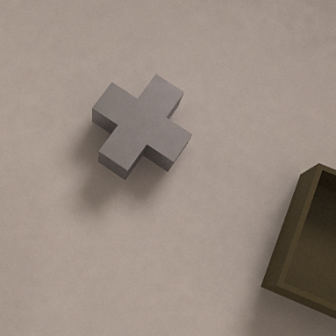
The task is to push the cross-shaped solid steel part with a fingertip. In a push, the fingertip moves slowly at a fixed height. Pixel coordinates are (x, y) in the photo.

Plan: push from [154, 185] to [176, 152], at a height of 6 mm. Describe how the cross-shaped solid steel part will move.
It slides, and turns counterclockwise by about 30° (seen from above).
